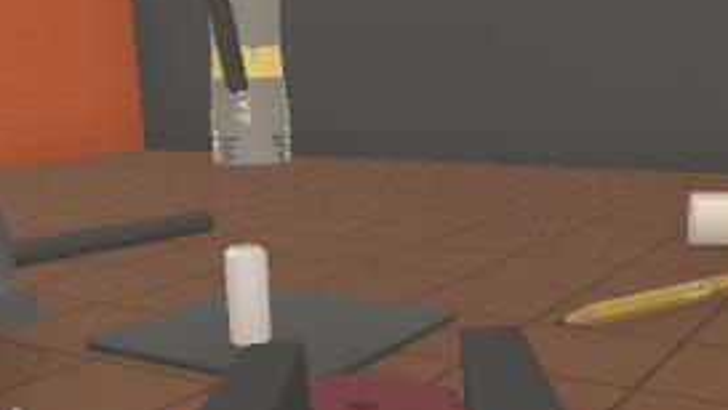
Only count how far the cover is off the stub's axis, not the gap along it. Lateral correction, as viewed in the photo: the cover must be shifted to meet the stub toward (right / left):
Left
